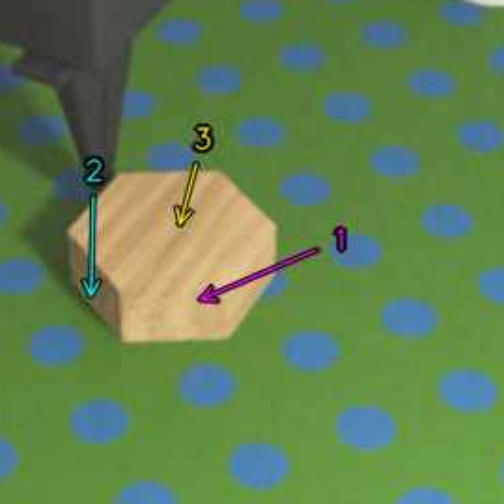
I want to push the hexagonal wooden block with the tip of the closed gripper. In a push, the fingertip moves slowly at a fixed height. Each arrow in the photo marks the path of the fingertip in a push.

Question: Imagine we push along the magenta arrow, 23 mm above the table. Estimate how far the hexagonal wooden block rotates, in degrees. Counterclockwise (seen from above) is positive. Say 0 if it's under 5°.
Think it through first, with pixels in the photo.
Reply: The push goes from (316, 249) to (200, 299).
In the photo, it goes mostly left.
The center of mass is at (172, 254). Projected to the push's height, it's at (172, 240).
The push's line passes below the center of mass.
Pushing left, below the center of mass, turns it clockwise.
Answer: -18
